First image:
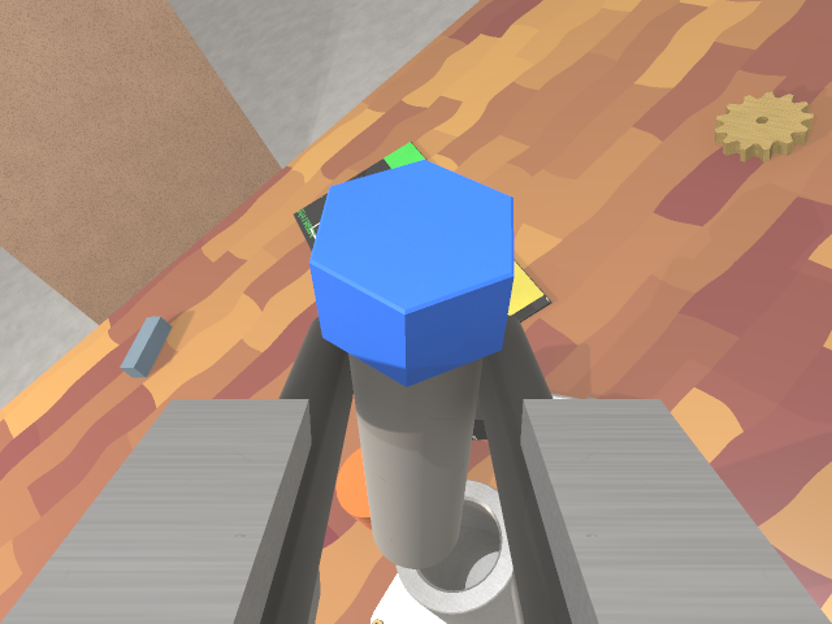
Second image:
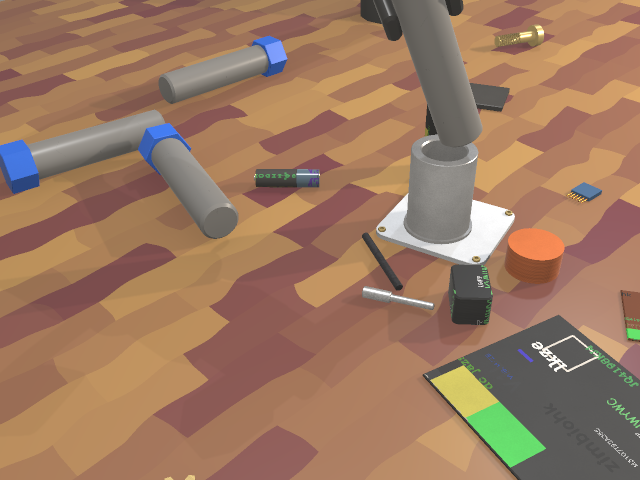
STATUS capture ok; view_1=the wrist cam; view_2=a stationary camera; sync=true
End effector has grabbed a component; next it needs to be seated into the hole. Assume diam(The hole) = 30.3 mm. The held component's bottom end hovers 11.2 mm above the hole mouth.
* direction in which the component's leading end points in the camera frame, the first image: [0.00, 0.64, 0.77]
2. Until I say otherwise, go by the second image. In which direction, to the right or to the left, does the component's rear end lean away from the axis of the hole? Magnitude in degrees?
left, 20°
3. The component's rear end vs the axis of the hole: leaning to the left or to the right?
left
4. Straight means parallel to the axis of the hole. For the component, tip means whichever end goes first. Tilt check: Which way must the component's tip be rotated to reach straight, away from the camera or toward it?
The tip must be rotated 7° toward the camera.
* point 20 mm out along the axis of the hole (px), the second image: (447, 122)
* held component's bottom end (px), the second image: (461, 135)
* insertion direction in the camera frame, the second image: [0.01, 0.81, 0.58]
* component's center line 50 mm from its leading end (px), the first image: (416, 454)
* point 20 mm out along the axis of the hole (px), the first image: (435, 521)
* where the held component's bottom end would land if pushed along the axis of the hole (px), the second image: (460, 150)
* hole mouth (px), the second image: (444, 149)
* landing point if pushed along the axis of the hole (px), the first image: (427, 537)
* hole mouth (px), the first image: (455, 542)
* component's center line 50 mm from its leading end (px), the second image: (440, 70)
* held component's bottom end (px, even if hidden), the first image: (416, 526)
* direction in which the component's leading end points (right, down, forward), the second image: [0.37, 0.73, 0.58]
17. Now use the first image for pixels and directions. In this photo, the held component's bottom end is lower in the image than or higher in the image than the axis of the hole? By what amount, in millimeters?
higher, 2.7 mm
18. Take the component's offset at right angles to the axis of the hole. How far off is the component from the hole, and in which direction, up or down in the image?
2.7 mm up
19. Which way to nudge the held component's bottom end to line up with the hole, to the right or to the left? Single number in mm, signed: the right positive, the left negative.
9.9
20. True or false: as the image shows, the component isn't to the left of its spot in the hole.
False
